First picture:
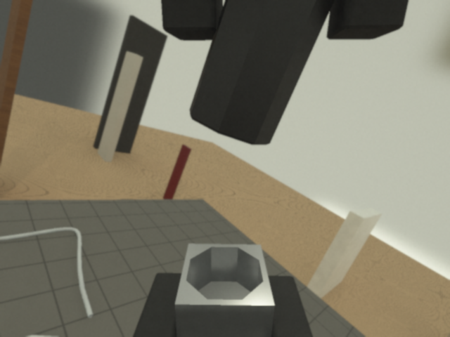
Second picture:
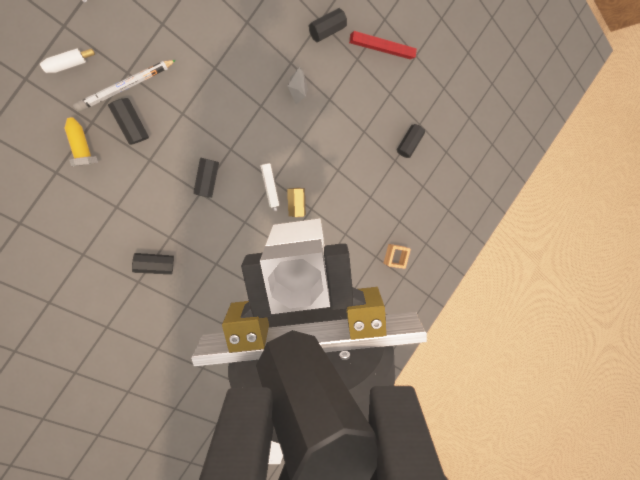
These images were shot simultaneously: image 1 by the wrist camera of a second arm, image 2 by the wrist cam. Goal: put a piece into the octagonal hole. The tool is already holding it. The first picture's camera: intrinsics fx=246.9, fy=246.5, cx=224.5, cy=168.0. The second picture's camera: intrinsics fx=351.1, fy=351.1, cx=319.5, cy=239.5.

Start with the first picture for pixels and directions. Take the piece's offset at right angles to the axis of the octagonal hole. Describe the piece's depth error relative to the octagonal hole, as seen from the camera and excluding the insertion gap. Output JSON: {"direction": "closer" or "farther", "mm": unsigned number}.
{"direction": "closer", "mm": 3}

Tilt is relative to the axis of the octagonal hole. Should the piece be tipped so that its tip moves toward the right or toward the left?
Its tip should move toward the right.

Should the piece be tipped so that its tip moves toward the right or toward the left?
Its tip should move toward the right.

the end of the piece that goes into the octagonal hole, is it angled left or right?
left
